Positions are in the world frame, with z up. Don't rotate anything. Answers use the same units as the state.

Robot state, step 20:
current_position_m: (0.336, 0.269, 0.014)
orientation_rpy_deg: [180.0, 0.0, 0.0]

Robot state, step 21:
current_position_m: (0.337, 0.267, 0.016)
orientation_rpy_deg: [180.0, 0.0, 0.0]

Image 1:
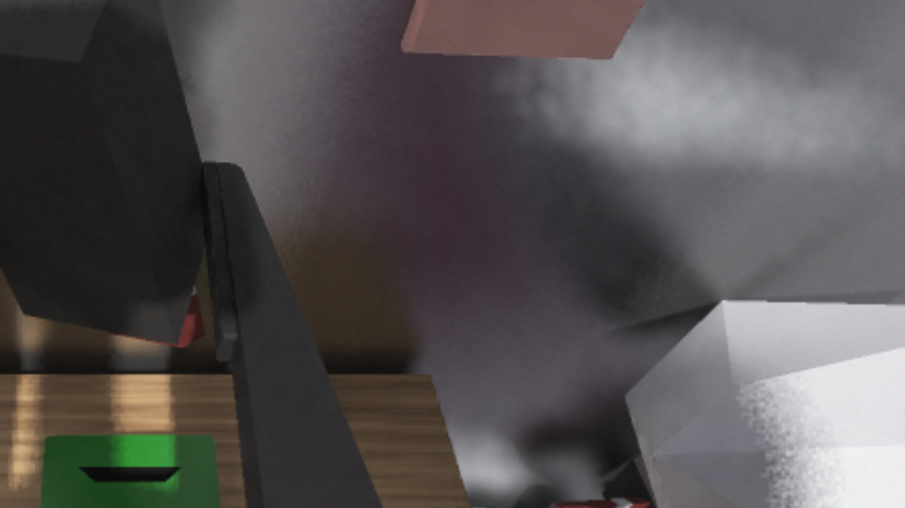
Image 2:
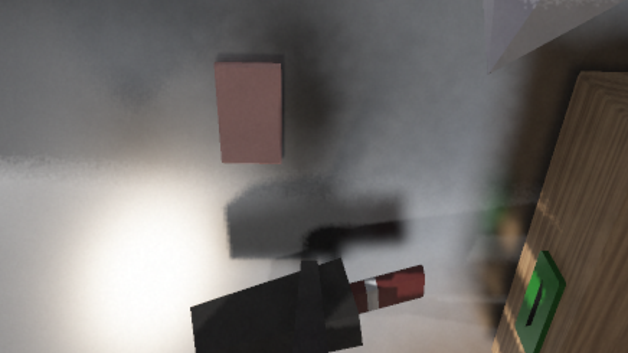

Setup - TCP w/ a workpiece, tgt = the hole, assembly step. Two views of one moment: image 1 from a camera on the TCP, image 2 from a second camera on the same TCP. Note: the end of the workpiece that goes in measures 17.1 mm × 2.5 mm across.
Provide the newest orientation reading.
[180.0, 0.0, 0.0]

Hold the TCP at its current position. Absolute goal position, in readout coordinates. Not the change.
(0.337, 0.267, 0.016)
